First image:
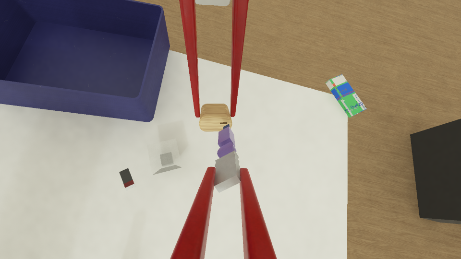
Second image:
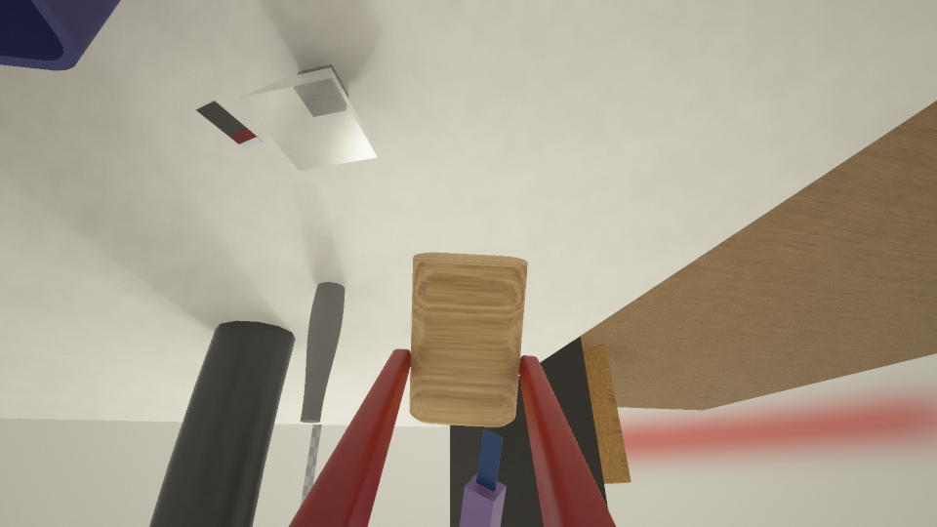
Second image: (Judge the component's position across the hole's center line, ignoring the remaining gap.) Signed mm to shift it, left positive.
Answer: 2 mm

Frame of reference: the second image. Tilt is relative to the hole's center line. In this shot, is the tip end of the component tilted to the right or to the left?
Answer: It's tilted to the right.

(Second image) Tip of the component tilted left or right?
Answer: Right
